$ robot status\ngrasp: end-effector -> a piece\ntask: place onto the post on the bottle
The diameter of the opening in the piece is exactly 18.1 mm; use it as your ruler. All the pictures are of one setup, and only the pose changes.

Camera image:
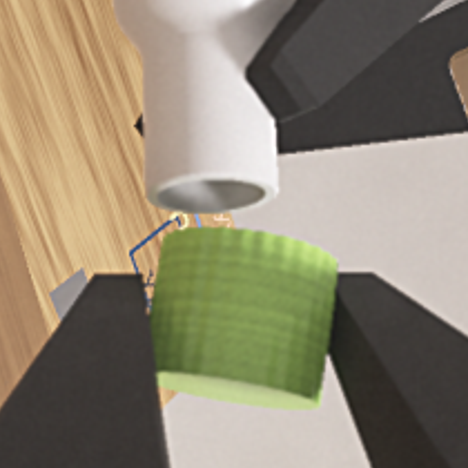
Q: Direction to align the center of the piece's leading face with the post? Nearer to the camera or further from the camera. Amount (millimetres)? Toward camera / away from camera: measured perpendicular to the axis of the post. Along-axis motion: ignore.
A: 2.4 mm nearer
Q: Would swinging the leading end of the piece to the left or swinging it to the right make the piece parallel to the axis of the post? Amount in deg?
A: 10.7° left
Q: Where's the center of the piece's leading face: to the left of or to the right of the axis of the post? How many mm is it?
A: 4.5 mm right

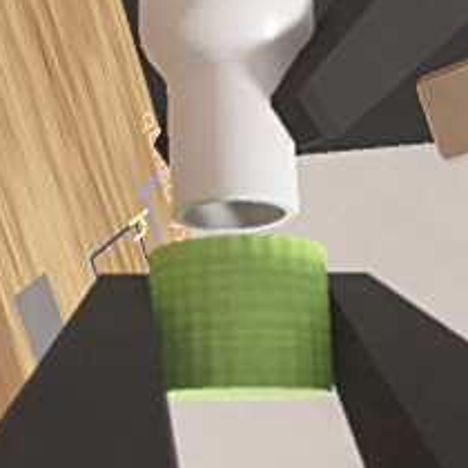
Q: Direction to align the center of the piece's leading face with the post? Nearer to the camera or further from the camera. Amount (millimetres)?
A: 5.9 mm further
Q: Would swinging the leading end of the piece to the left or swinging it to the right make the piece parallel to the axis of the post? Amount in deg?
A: 0.4° left

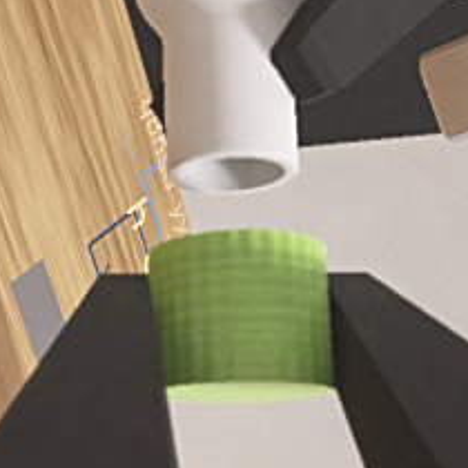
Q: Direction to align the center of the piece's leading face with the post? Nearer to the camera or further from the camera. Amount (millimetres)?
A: 0.0 mm
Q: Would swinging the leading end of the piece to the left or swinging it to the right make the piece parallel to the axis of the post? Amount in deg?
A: 0.0°
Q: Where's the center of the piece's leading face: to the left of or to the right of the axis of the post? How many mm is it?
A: 0.0 mm
